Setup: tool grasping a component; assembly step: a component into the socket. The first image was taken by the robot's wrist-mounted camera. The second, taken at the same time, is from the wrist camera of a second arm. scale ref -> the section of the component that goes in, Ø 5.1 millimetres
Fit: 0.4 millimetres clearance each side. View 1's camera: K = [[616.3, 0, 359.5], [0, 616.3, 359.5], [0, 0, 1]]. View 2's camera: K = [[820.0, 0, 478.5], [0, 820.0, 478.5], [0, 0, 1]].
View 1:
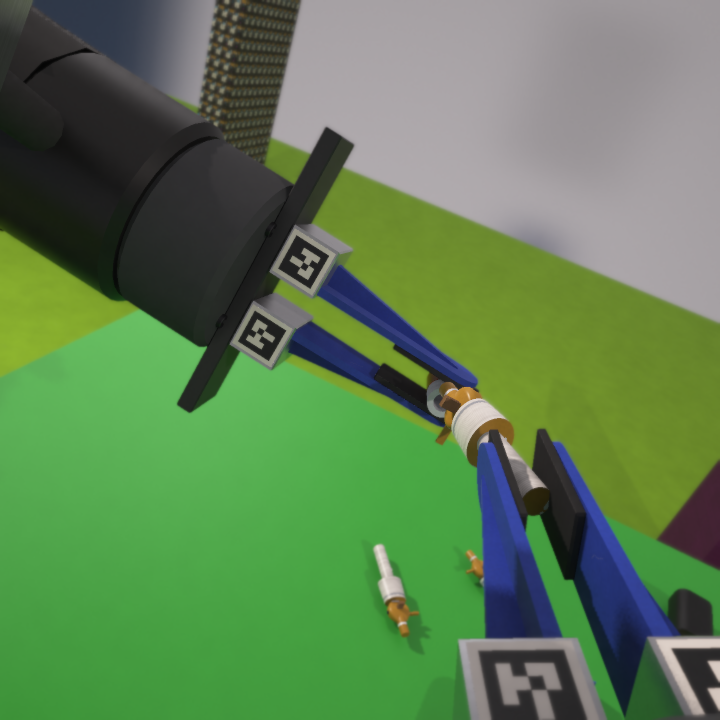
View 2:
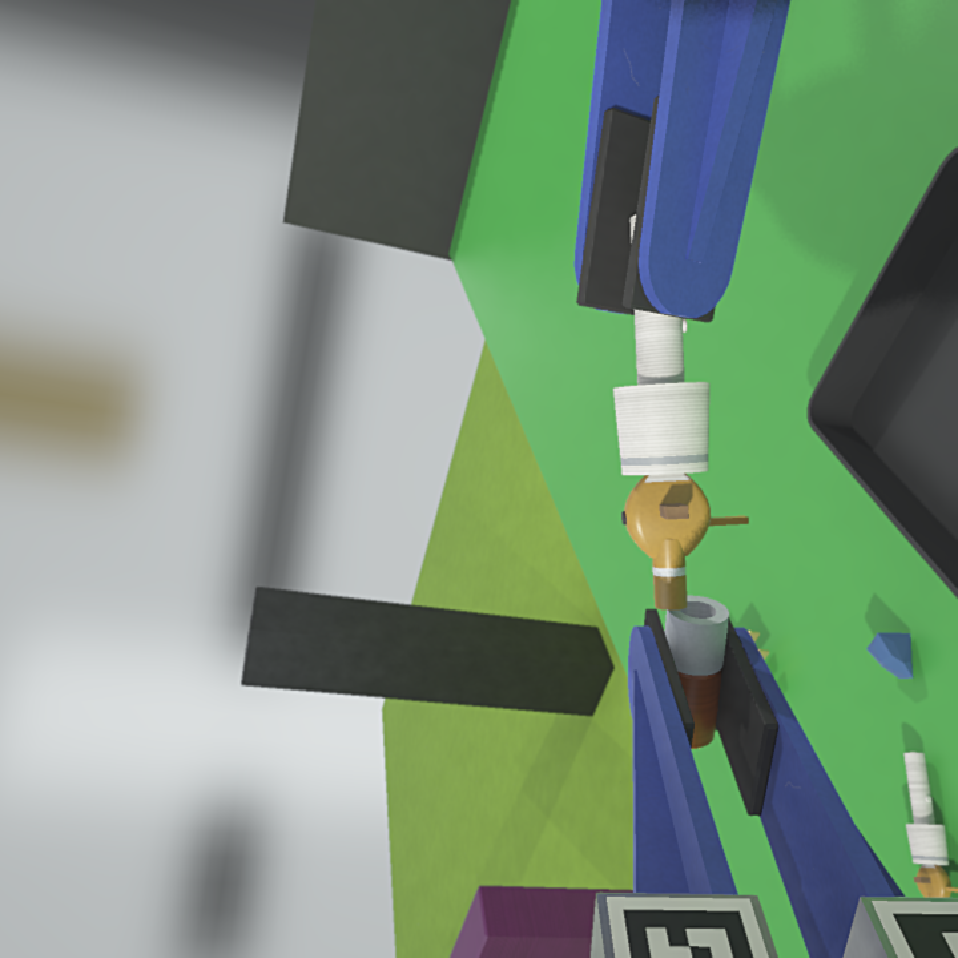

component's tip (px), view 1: [446, 389]
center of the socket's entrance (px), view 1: [442, 402]
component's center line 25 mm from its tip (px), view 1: [475, 425]
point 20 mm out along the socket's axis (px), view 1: [444, 426]
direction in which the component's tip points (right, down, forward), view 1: [-0.19, -0.35, 0.92]
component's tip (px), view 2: [671, 607]
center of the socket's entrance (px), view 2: [697, 609]
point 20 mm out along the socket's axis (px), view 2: [709, 494]
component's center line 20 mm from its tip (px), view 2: [665, 482]
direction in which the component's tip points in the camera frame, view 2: [0.05, 1.00, 0.05]
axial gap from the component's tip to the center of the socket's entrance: 1 mm
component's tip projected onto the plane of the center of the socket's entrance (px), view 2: [670, 614]
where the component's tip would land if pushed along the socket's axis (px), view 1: [446, 387]
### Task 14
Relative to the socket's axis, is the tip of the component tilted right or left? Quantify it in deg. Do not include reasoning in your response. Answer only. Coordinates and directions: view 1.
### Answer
15.3 deg left
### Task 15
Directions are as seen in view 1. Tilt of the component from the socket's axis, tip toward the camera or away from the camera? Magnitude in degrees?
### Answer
7.8 deg toward
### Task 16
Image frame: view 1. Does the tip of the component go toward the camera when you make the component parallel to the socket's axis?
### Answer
no
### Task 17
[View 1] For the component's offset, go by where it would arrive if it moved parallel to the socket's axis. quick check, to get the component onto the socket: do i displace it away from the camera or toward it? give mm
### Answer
away from the camera, 5 mm
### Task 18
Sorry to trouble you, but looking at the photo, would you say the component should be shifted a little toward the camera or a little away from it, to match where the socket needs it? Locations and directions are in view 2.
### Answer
away
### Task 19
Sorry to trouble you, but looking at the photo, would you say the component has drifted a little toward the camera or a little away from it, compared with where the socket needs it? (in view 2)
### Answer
toward
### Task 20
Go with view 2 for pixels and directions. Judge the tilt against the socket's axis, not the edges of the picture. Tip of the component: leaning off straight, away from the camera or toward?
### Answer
Toward
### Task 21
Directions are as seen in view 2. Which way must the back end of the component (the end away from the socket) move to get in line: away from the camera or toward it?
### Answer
Toward it
